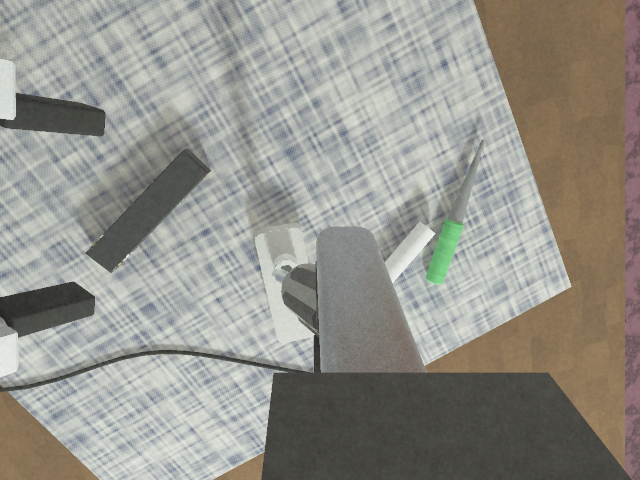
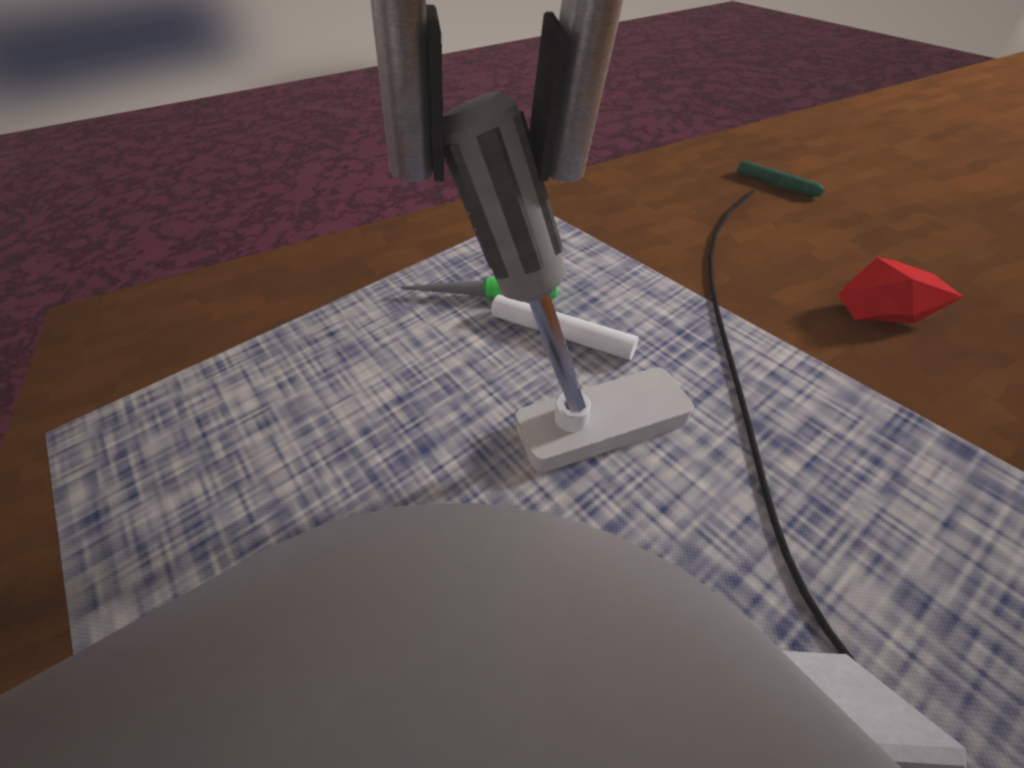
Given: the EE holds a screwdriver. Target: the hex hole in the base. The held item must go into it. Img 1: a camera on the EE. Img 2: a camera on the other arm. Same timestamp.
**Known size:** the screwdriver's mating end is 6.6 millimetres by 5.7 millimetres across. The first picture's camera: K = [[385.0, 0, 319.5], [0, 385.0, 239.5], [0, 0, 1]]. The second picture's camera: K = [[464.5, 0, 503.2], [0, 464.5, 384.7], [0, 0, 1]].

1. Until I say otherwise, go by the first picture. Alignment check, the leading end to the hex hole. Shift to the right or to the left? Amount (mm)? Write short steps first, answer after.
Leading end at [277, 274], hex hole at [286, 271]
Gap along the axis ≈ 2.9 mm
Pushed straight in, it lands at [277, 272]
Its miss has a component of 8.8 px to the left
Scale that way ≈ 2.02 px/mm
Offset = 8.8 / 2.02 = 4.4 mm
Final answer: right, 4.4 mm
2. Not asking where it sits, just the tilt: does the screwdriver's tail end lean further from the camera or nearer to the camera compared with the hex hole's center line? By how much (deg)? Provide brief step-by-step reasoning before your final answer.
Leading end at [277, 274]
50 mm back along its center line: [306, 289]
If it were straight, that would be at [280, 326]
The difference has a component of 31.0 px nearer to the camera
At about 2.45 px/mm, that's 31.0 / 2.45 = 12.7 mm
Its tail end leans asin(12.7 / 50) = 15° that way, so its leading end points further from the camera
Final answer: nearer, 15 deg
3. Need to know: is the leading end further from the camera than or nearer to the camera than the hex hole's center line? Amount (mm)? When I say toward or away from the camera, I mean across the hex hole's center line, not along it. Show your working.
The first picture: leading end at [277, 274], hex hole at [286, 271]
The second picture: leading end at [577, 407], hex hole at [573, 403]
Let g be the gap along the axis, d the offset away from the first picture's camera, and s the offset to the right in the first picture
s ≈ -4.4 mm
In the first picture it looks 1.1 mm out along the axis: 0.37 g + 0.93 d + 0.03 s = 1.1
In the second picture it looks -1.3 mm out along the axis: 0.63 g + 0.28 d + 0.72 s = -1.3
Solving: g = 2.9 mm, d = 0.2 mm
Final answer: further, 0.2 mm
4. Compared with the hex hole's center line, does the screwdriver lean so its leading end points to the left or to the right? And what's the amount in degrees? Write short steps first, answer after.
Leading end at [277, 274]
50 mm back along its center line: [306, 289]
If it were straight, that would be at [280, 326]
The difference has a component of 28.5 px to the right
At about 2.73 px/mm, that's 28.5 / 2.73 = 10.4 mm
Its tail end leans asin(10.4 / 50) = 12° that way, so its leading end points to the left
Final answer: left, 12 deg
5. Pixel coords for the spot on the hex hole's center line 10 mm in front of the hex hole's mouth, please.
[287, 279]
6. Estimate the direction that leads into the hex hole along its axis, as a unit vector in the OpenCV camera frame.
[-0.12, -0.30, 0.95]
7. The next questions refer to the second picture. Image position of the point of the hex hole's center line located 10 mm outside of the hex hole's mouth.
[574, 384]
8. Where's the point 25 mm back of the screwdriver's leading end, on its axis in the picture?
[558, 352]
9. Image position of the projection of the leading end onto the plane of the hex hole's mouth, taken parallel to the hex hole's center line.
[577, 412]
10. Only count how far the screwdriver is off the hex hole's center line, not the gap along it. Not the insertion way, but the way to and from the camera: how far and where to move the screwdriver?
4.0 mm farther from the camera
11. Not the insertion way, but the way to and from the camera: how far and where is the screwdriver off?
4.0 mm too close to the camera
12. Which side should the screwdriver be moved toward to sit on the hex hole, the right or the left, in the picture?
left
